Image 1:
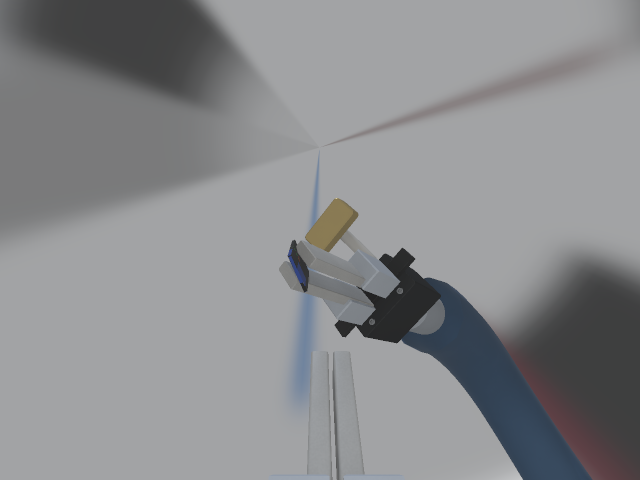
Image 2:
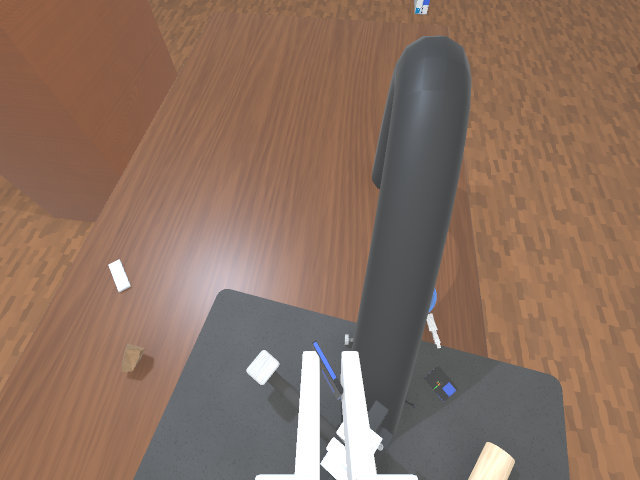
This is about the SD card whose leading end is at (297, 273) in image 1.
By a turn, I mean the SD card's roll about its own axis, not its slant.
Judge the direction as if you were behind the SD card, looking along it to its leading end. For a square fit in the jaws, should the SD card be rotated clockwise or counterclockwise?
Clockwise

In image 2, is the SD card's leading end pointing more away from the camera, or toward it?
Away
